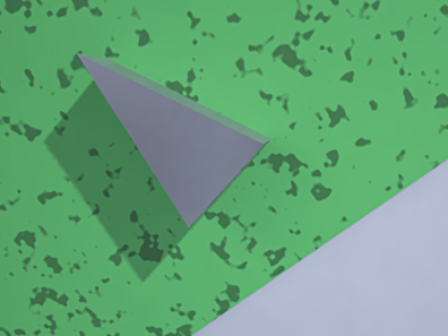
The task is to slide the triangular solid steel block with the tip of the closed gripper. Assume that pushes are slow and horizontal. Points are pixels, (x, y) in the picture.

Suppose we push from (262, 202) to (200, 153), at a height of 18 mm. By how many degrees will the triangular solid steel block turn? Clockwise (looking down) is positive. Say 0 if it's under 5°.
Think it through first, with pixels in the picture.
In the picture, it goes mostly left.
The center of mass is at (188, 142).
The push's line passes through the center of mass.
Pushing left, through the center of mass, slides it with almost no turn.
Answer: 0
